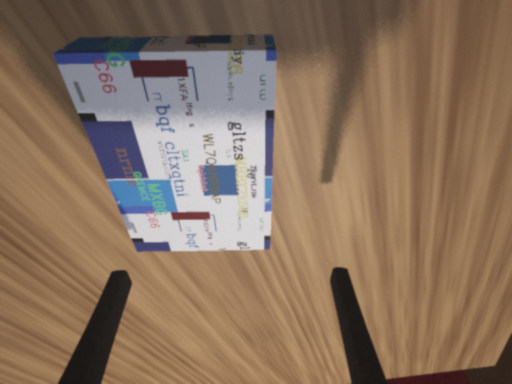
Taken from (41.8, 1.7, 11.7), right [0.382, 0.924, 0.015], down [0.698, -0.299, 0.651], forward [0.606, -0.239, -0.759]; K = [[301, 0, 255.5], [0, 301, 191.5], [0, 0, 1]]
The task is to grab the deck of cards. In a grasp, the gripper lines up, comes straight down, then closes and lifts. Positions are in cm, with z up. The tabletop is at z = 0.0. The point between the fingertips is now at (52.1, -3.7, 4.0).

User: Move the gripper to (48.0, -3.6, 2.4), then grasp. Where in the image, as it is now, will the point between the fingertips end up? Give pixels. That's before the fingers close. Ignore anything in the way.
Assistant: (189, 185)

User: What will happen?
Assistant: The fingers miss it, and close on air.
